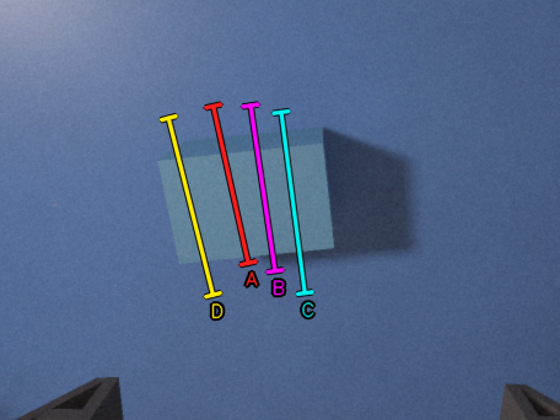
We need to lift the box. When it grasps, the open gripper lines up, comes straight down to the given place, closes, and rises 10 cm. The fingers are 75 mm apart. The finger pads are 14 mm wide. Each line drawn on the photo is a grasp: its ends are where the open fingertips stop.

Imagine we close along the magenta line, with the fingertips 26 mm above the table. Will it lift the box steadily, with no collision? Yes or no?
Yes
